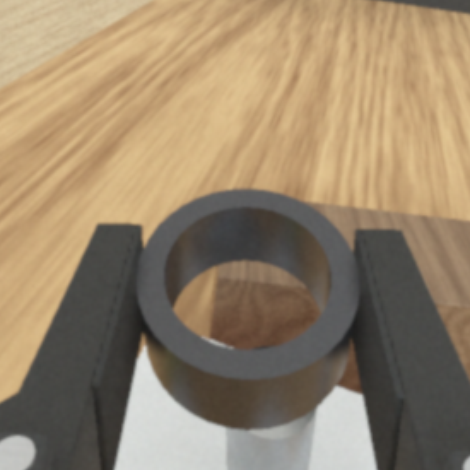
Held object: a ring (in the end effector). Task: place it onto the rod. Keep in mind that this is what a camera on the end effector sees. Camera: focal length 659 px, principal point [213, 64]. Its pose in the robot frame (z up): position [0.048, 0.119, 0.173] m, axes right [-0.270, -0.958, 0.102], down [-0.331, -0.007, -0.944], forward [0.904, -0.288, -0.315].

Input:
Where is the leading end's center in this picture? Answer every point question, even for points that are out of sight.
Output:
[246, 325]
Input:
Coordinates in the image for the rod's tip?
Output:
[271, 389]
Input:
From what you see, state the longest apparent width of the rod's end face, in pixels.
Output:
96 px
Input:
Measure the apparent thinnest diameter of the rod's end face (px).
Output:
90 px
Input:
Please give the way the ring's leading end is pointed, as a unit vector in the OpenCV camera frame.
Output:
[0.02, 0.80, 0.60]
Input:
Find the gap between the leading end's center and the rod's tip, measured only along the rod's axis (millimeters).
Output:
13.5 mm
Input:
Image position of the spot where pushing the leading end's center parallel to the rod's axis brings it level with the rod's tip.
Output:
[246, 367]
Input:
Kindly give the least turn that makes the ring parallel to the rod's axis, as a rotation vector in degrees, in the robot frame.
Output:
[0, 0, 0]
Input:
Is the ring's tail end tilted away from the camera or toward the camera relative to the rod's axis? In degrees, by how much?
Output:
0.0°
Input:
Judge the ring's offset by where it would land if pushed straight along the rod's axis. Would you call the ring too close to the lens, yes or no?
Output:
No
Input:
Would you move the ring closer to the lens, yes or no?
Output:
Yes
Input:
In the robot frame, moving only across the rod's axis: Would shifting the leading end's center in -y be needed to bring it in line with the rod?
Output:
yes
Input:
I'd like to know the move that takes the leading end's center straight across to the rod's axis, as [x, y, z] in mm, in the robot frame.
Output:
[-5.1, -3.1, -0.8]
